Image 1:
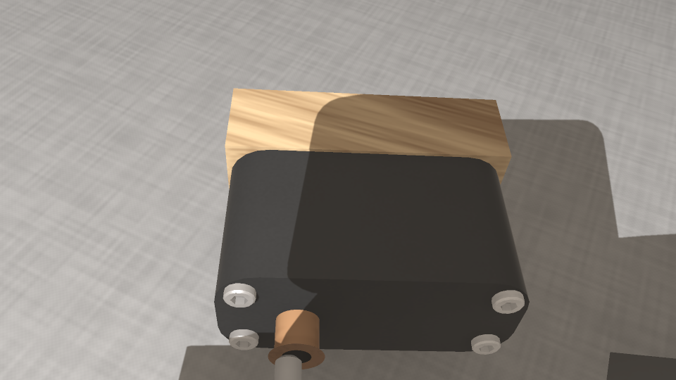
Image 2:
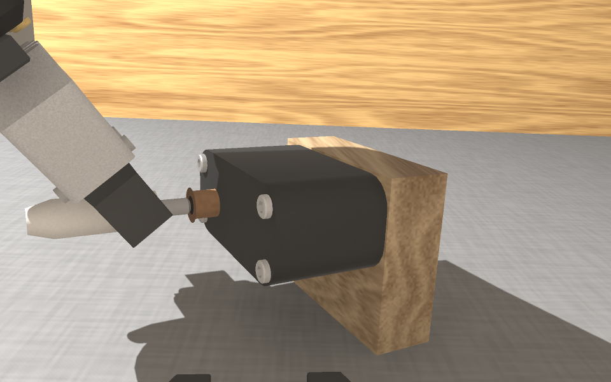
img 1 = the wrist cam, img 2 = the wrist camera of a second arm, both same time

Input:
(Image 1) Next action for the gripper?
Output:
Move the grasped connector 2 mm right and 1 mm towards the camera. Then guide it straight in.
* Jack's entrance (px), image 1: (296, 356)
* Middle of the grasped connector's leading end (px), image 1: (288, 358)
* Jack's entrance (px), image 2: (191, 205)
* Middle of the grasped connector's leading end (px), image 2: (189, 205)
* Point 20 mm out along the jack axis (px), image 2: (128, 211)
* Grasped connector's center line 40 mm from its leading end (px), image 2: (57, 218)
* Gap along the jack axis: 0 mm
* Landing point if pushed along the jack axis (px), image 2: (189, 205)
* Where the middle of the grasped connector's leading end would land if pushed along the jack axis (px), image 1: (288, 358)
